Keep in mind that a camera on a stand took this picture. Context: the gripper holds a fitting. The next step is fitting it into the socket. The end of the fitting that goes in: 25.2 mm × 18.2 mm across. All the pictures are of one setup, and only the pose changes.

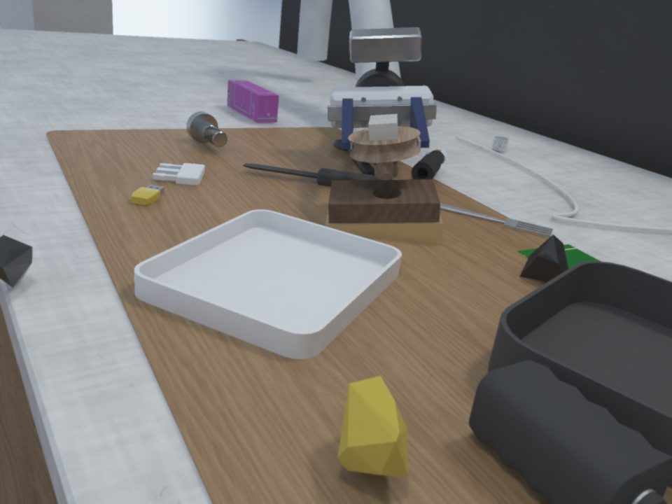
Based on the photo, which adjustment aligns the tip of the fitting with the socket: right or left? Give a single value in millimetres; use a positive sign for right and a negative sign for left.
1

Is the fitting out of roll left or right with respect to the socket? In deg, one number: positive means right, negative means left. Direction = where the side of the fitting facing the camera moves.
-3

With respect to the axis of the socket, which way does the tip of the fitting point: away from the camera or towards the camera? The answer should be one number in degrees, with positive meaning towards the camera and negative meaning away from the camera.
-1
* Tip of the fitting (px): (386, 175)
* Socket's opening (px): (387, 192)
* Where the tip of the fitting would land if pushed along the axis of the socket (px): (386, 185)

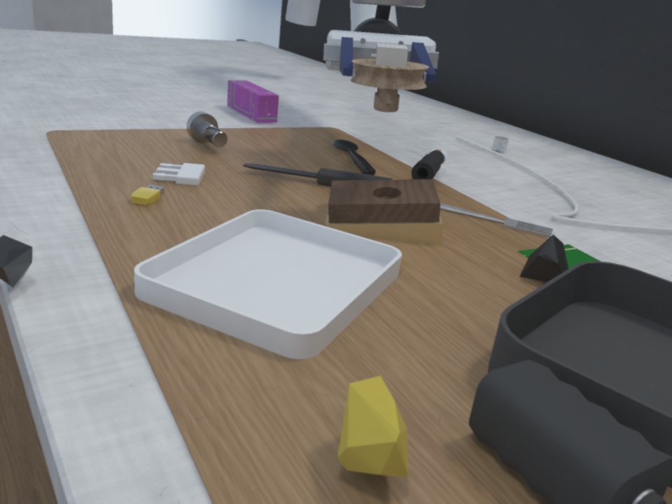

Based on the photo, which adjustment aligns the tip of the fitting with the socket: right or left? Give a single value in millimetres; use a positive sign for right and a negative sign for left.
1

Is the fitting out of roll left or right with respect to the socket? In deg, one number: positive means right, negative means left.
0

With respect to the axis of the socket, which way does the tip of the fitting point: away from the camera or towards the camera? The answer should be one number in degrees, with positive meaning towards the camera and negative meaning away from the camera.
1
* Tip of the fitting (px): (385, 109)
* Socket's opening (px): (387, 192)
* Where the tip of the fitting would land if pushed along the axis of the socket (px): (385, 190)

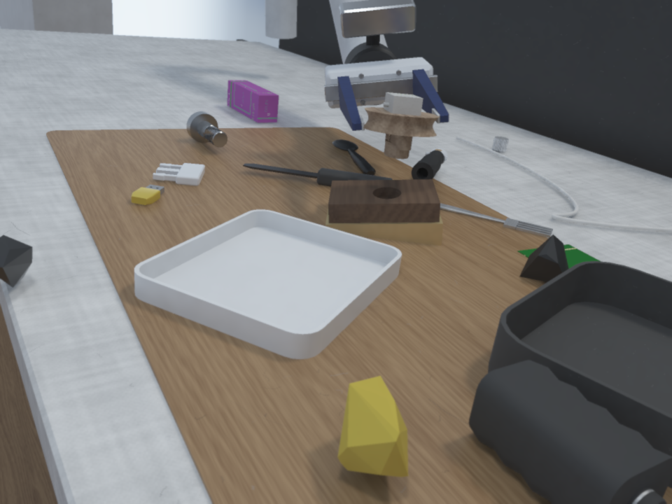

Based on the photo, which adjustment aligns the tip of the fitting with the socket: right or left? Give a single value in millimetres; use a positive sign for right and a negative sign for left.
-7

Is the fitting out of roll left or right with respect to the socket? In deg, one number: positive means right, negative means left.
9

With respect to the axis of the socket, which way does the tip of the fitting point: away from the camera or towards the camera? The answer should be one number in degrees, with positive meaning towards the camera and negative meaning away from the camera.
6
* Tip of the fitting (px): (396, 156)
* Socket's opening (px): (387, 192)
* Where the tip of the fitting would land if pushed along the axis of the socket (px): (395, 193)

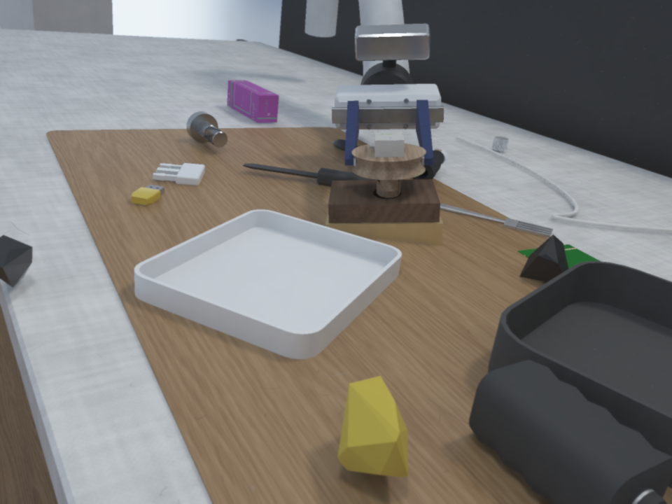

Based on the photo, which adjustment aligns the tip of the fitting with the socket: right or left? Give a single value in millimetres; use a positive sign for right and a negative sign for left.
-1

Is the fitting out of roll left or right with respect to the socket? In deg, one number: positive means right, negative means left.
0

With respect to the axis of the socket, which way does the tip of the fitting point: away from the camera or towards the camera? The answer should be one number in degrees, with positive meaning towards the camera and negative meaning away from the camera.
0
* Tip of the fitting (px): (388, 192)
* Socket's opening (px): (387, 192)
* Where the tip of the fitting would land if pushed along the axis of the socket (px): (388, 192)

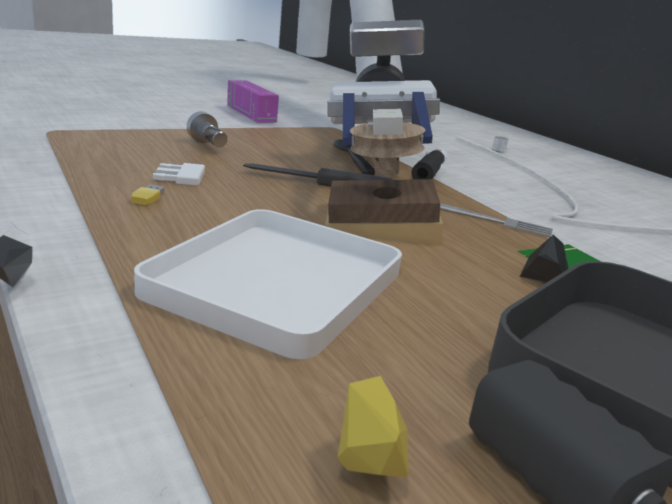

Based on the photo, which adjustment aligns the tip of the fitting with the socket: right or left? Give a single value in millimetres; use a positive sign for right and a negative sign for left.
0

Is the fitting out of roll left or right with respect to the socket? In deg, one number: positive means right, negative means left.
0

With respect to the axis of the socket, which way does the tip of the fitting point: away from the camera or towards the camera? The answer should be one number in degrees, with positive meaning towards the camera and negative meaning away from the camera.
0
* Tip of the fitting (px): (387, 172)
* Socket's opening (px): (387, 192)
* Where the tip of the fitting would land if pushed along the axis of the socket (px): (387, 192)

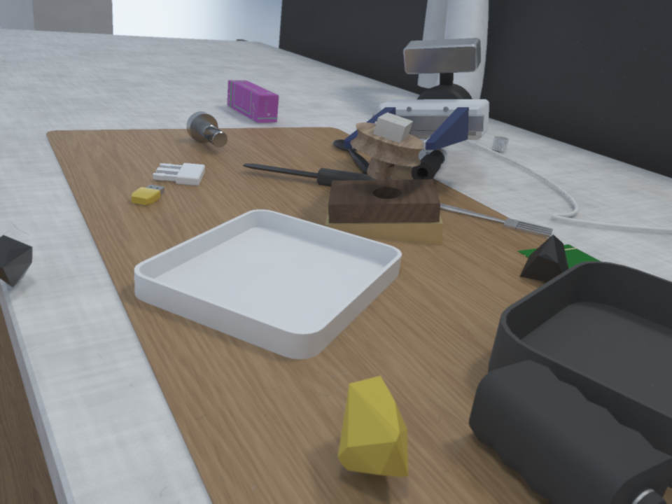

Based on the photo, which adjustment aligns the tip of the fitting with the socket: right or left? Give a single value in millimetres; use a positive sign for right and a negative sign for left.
7

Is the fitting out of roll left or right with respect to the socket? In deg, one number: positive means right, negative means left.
-15
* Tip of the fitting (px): (378, 175)
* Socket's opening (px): (387, 192)
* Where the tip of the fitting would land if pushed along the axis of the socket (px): (378, 191)

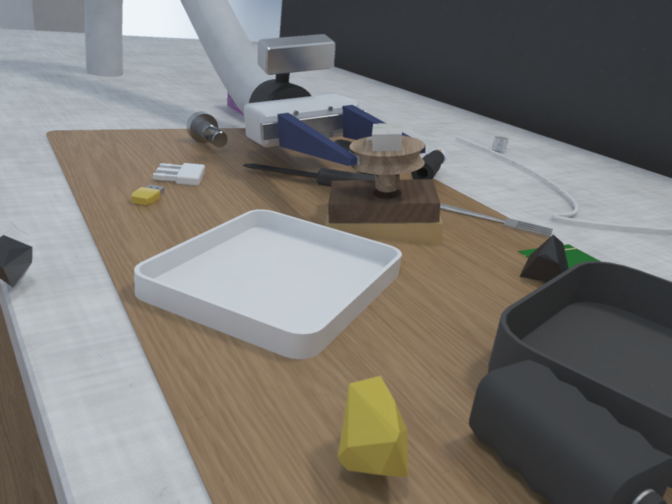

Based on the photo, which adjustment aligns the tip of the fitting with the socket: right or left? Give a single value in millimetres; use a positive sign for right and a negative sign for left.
0

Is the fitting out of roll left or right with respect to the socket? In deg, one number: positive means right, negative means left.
-2

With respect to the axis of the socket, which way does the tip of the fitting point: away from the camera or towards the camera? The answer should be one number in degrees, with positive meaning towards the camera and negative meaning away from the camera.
-2
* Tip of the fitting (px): (387, 186)
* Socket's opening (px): (387, 192)
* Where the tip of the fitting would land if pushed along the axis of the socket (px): (387, 194)
